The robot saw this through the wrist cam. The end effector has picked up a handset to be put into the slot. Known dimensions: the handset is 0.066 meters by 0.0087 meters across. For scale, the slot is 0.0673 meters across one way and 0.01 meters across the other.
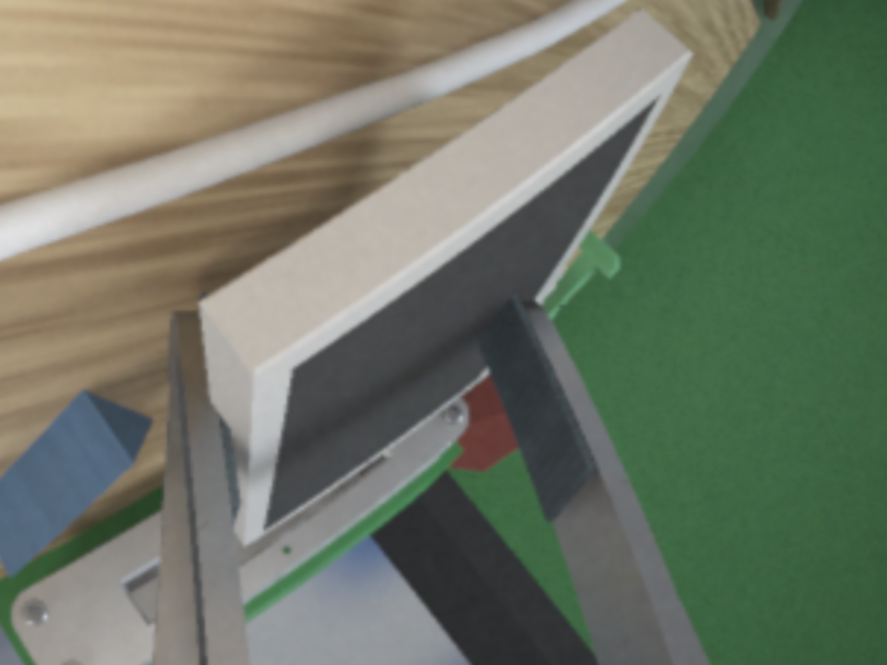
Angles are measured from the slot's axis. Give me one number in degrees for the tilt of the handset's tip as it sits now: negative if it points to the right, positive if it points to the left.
-9°
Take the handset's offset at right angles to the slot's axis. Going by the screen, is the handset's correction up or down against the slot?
The correction is down on the screen.
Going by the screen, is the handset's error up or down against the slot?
The error is up on the screen.
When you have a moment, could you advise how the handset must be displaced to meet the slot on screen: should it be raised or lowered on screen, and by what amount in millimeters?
Lowered, 10.6 mm
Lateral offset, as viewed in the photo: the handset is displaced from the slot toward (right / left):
Right
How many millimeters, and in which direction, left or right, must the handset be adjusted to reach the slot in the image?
19.8 mm, left
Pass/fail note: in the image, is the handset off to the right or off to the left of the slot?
Off to the right
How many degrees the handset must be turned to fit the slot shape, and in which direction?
3° counterclockwise
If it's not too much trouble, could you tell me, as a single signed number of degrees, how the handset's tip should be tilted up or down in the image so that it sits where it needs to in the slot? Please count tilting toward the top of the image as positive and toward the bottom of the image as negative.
-6°
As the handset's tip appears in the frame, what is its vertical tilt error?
Tip tilted up
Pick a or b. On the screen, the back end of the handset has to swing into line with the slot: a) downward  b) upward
b
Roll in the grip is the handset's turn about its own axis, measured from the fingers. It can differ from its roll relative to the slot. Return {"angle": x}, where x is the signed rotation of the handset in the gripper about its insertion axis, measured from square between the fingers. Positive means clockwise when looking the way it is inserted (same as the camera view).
{"angle": -29}
